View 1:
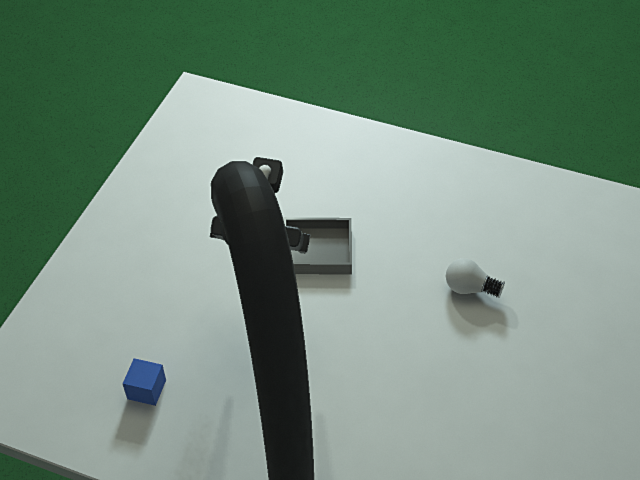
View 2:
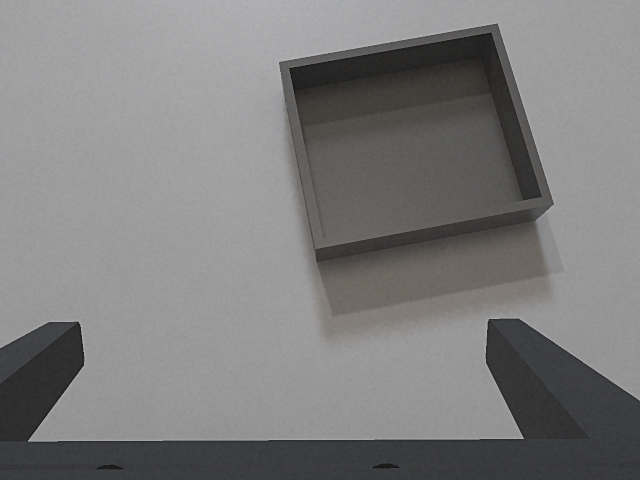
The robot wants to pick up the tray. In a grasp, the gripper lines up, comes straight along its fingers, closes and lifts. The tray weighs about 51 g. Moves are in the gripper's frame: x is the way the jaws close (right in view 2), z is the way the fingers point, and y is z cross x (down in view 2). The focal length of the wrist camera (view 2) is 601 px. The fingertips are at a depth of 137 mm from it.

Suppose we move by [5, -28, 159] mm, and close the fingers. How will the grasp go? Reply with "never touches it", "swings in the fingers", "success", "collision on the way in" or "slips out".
collision on the way in

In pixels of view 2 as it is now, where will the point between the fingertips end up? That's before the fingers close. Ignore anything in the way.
[316, 147]

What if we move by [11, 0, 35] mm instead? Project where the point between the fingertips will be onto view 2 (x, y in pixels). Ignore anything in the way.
[330, 289]

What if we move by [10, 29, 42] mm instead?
[328, 371]

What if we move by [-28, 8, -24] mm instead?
[130, 433]

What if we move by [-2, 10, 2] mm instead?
[276, 377]
